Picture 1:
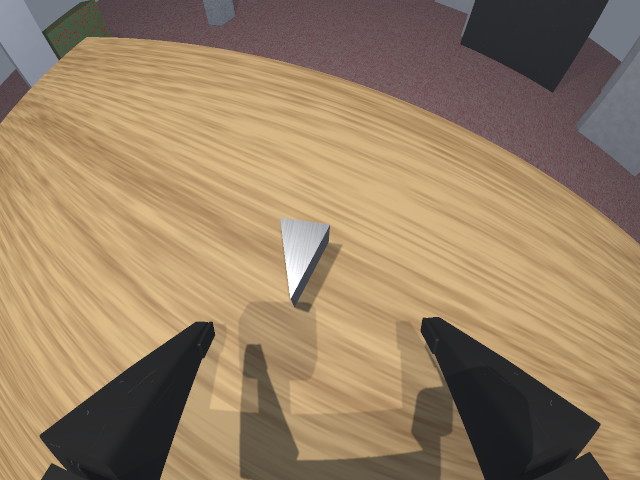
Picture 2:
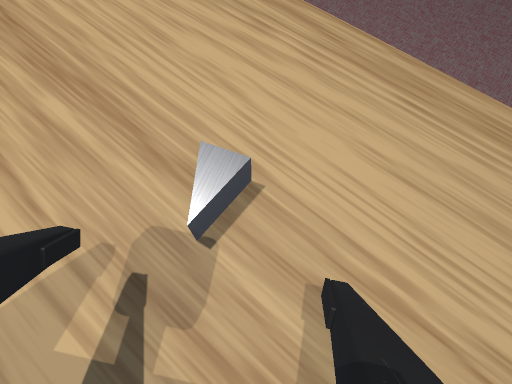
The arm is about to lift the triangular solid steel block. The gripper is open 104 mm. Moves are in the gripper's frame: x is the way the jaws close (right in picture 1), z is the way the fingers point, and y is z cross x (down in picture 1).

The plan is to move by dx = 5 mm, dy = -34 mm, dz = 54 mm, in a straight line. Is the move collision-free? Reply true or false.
true

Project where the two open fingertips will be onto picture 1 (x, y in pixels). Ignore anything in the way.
(239, 234) and (406, 231)

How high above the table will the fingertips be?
29 mm
